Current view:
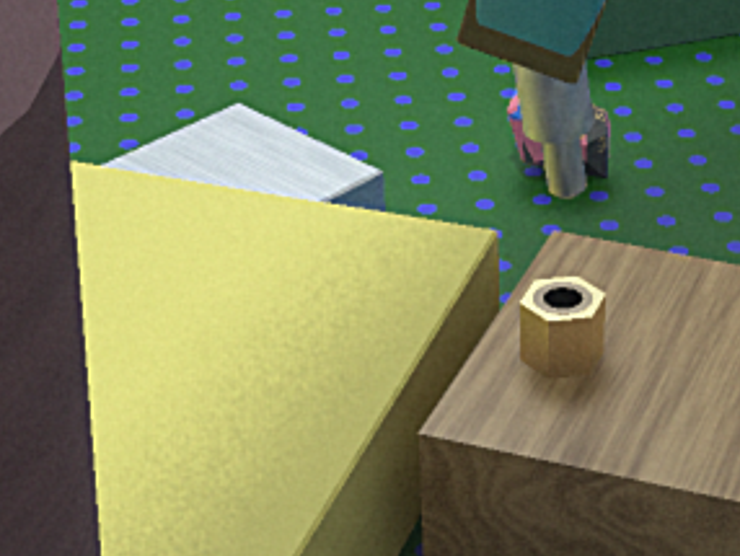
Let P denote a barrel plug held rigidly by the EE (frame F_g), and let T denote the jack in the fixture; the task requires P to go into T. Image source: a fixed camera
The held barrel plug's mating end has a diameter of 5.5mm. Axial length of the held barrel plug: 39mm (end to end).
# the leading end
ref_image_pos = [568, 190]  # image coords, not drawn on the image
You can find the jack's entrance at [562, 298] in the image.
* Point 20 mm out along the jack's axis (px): [563, 183]
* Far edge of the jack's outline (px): [563, 287]
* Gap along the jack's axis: 22.0 mm
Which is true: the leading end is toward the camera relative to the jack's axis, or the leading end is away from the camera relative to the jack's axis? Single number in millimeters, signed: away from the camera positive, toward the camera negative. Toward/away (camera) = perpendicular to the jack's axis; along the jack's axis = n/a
-5.6
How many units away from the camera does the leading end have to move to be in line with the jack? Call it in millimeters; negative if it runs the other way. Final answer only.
5.6
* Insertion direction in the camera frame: [-0.04, 0.82, 0.58]
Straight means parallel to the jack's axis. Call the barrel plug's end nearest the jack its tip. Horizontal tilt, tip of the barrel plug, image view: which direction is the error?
Right
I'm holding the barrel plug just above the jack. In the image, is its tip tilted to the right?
Yes
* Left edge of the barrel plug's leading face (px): [554, 192]
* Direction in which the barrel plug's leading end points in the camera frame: [0.09, 0.79, 0.61]
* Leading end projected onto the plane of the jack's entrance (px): [567, 319]
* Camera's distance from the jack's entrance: 31.0 cm
